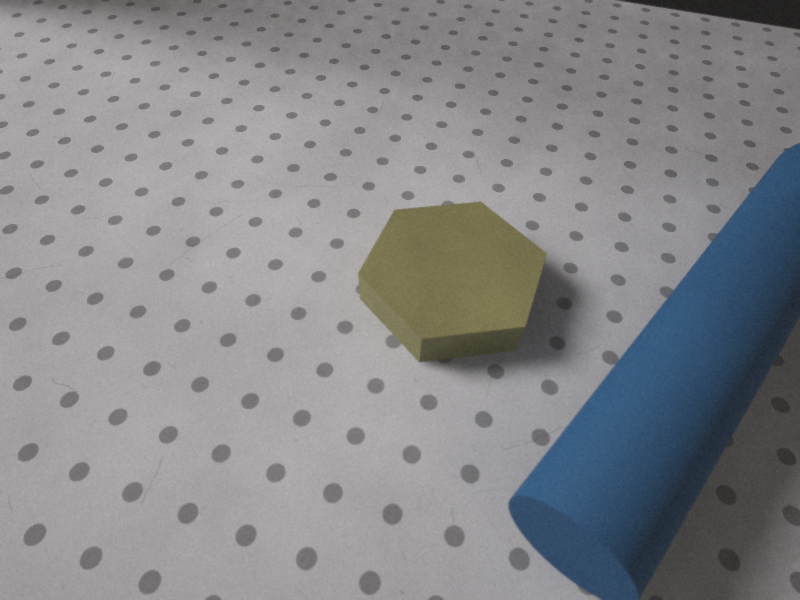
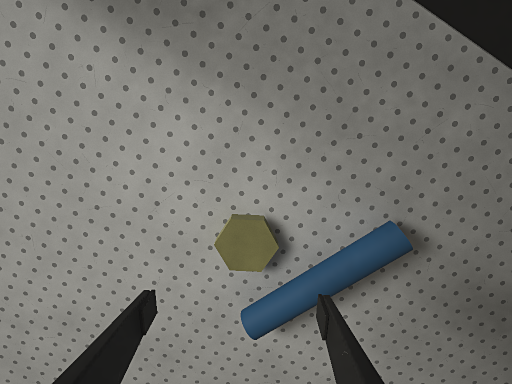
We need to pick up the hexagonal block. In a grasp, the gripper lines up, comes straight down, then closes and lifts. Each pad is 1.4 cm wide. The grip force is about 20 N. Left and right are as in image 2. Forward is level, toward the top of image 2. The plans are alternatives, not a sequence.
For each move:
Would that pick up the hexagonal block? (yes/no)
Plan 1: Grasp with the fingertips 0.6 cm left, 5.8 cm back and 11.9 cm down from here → no
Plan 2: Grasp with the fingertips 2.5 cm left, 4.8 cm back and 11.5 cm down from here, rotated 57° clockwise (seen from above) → no
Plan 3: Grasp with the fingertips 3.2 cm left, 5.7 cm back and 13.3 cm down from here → no
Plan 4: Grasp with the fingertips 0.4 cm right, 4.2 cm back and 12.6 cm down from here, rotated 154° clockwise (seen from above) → yes
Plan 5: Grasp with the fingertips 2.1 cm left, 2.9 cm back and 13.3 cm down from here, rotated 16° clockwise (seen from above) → no
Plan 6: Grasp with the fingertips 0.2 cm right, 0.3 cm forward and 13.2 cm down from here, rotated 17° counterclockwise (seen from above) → no
